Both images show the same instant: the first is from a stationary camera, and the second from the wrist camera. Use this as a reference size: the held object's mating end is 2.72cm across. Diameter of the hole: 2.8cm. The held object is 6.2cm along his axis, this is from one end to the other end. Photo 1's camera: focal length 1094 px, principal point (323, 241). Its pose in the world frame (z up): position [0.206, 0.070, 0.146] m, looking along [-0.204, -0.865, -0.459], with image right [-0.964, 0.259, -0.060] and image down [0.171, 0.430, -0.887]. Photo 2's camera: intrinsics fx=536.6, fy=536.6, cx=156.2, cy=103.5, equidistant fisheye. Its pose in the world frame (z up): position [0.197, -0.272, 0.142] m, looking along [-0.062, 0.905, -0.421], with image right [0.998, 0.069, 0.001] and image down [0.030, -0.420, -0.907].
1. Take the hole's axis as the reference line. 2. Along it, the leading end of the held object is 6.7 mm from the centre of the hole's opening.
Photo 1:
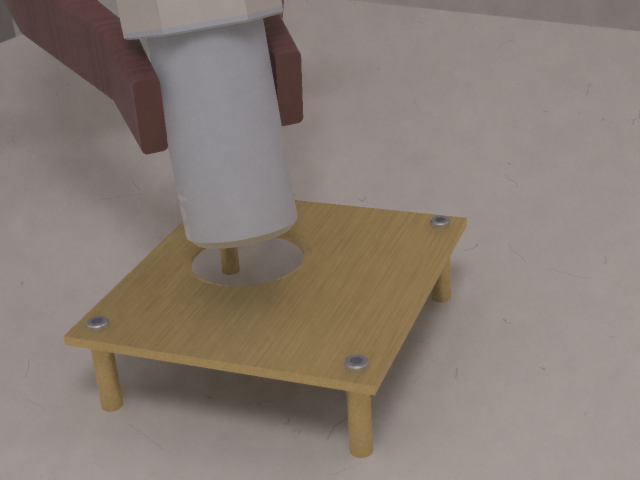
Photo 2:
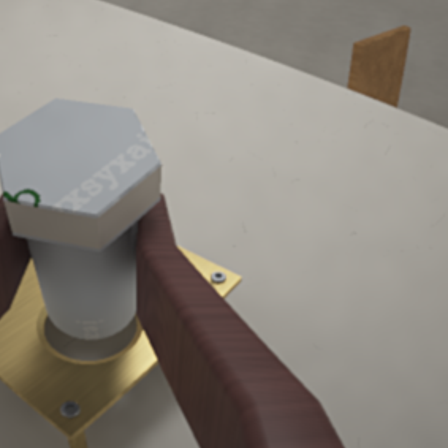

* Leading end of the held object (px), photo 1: (243, 234)
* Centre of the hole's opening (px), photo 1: (247, 253)
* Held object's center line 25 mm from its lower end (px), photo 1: (224, 132)
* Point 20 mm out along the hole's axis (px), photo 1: (239, 179)
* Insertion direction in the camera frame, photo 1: [0.06, 0.89, 0.46]
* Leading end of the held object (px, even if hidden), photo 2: (92, 301)
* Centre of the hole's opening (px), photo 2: (89, 322)
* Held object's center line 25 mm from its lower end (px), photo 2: (85, 253)
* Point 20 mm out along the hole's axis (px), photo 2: (84, 274)
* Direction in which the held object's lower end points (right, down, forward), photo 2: [-0.03, 0.78, 0.63]
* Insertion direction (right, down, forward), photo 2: [0.00, 0.91, 0.42]
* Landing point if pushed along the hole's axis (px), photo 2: (93, 316)
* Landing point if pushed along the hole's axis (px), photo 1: (246, 258)

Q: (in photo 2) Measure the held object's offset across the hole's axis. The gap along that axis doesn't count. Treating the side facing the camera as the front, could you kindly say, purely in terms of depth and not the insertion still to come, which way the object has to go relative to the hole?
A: Toward the front

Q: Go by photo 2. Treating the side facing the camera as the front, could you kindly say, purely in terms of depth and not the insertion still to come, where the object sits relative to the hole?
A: Behind it

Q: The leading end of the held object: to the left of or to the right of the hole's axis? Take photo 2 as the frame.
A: Right

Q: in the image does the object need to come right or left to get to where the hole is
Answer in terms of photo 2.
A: left

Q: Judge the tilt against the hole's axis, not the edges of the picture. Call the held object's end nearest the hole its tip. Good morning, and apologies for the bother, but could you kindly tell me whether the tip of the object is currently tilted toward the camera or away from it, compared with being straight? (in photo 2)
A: Away

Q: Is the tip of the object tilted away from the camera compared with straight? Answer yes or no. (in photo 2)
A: yes
